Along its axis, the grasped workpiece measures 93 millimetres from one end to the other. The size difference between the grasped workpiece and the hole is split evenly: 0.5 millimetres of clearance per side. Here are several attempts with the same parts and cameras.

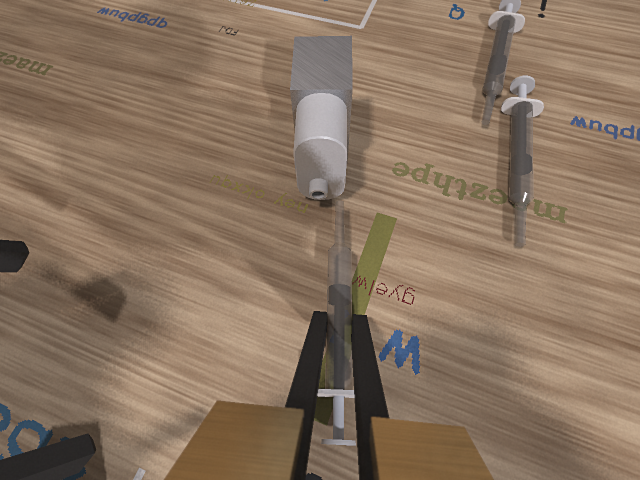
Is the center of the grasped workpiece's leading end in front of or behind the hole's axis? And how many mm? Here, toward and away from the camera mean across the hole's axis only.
behind, 3.8 mm
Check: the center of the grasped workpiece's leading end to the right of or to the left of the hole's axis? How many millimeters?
right, 9.3 mm
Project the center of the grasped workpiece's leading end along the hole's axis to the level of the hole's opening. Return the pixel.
(340, 199)

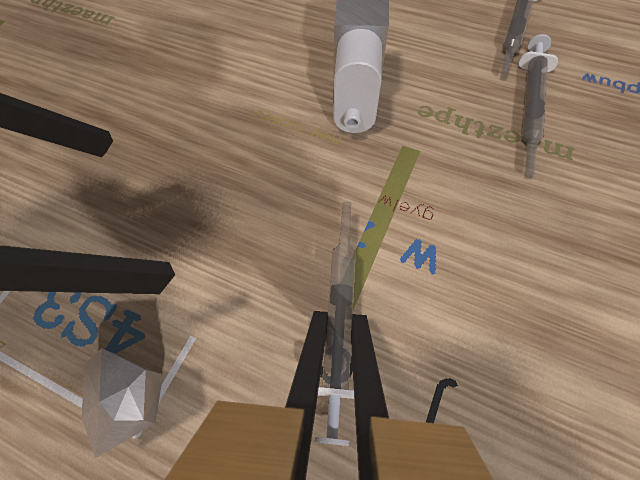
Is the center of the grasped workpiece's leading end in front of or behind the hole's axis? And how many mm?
0.0 mm
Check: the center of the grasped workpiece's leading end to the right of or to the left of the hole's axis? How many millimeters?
0.0 mm
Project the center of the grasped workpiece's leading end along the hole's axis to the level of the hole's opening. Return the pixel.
(352, 123)

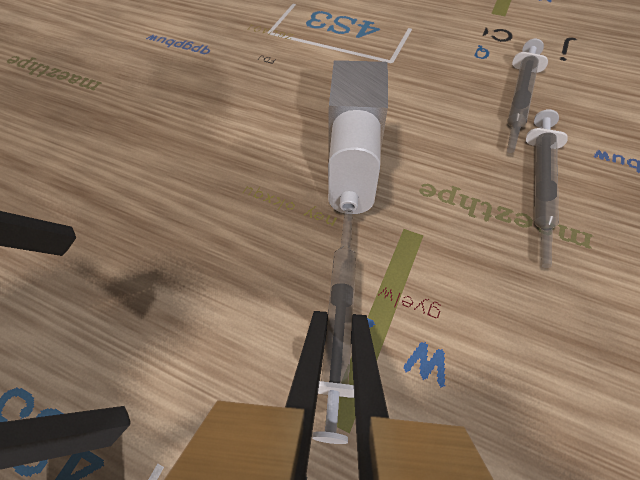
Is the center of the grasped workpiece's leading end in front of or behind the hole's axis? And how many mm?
behind, 3.2 mm
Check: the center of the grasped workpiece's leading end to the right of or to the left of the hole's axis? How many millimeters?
right, 0.2 mm
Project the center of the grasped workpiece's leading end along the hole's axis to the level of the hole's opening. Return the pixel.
(348, 211)

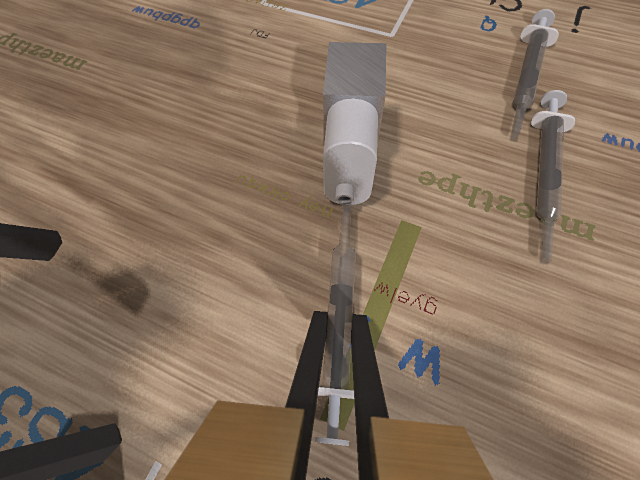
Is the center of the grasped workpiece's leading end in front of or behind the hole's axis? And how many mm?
behind, 2.7 mm
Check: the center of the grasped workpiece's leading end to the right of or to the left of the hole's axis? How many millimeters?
right, 1.2 mm
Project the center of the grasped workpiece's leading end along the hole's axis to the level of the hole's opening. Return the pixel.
(347, 203)

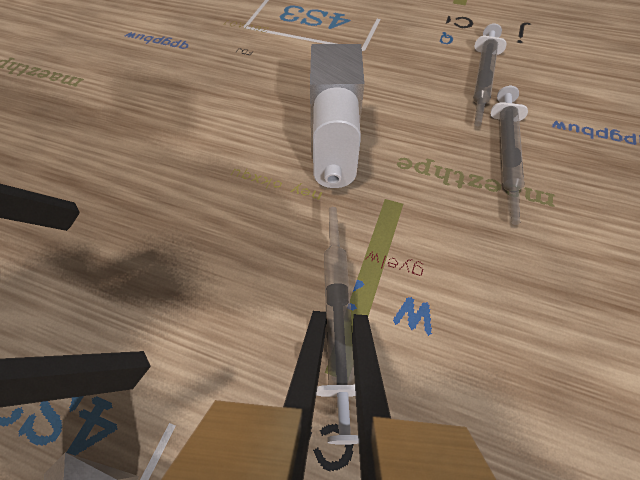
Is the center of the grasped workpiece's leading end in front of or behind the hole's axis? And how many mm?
in front, 1.2 mm
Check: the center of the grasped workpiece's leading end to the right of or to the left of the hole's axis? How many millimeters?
left, 0.3 mm
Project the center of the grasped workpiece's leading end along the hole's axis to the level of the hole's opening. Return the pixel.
(332, 177)

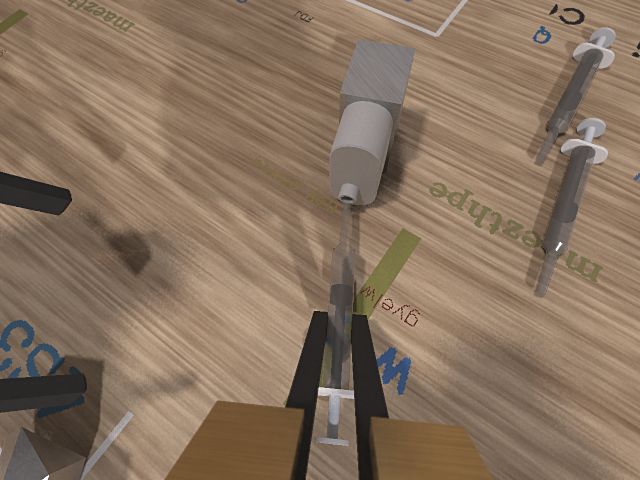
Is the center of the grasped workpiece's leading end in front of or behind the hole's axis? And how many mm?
behind, 1.0 mm
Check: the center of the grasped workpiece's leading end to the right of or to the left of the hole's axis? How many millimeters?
right, 0.5 mm
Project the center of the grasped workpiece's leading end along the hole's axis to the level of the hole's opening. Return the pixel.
(347, 201)
